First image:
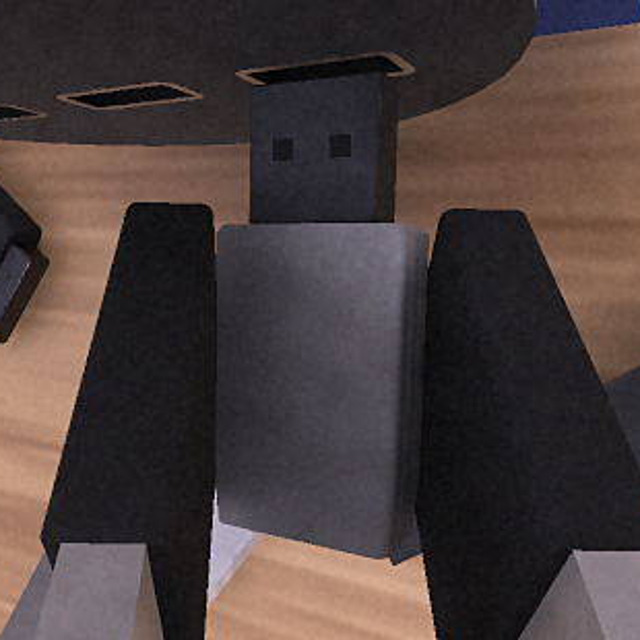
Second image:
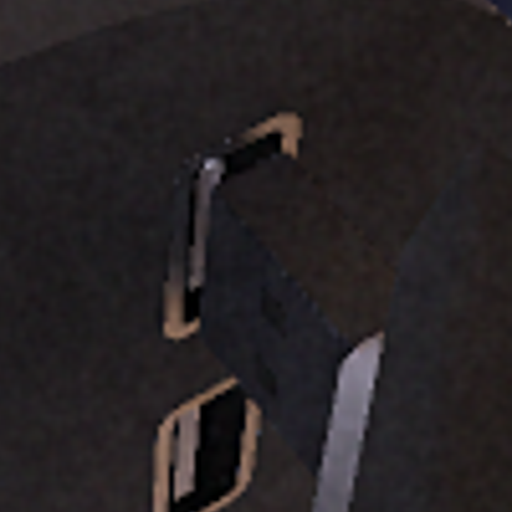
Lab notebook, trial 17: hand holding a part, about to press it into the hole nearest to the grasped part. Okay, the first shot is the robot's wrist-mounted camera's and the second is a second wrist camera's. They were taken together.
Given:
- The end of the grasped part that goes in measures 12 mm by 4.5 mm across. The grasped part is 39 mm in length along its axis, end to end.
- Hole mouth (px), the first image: x=323, y=72
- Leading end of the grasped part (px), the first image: x=323, y=83
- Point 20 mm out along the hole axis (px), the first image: x=317, y=306
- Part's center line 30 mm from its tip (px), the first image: x=315, y=430
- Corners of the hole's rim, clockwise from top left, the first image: x=243, y=73, x=383, y=54, x=405, y=70, x=273, y=86
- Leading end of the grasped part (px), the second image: x=238, y=243
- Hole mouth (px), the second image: x=230, y=230
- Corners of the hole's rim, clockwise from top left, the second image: x=191, y=169, x=283, y=125, x=263, y=283, x=179, y=328
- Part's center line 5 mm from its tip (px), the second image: x=298, y=313
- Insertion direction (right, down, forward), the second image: [-0.64, -0.63, 0.43]
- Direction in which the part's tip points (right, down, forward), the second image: [-0.64, -0.63, 0.43]
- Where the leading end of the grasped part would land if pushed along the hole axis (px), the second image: x=227, y=230
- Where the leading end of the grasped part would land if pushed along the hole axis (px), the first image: x=324, y=71
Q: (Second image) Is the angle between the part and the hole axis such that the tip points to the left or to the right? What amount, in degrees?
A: 0 degrees
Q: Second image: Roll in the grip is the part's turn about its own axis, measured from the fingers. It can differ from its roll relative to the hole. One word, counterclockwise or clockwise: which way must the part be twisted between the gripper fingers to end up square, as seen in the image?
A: clockwise
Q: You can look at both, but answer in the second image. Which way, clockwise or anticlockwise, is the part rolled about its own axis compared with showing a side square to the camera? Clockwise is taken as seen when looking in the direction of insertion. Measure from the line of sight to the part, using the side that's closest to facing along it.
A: Clockwise
